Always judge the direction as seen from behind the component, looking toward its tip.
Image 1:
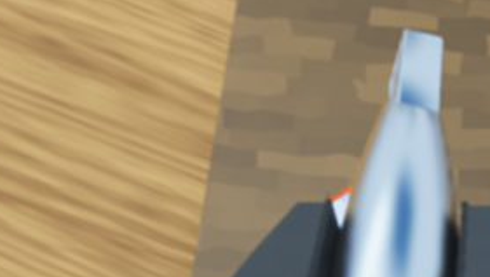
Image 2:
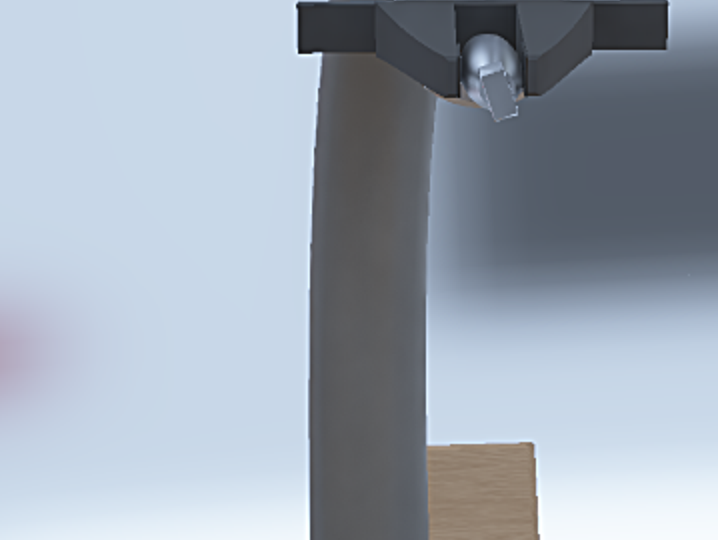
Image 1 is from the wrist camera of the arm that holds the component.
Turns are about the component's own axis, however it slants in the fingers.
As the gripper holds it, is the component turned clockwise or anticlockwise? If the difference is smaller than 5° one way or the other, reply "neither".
Clockwise
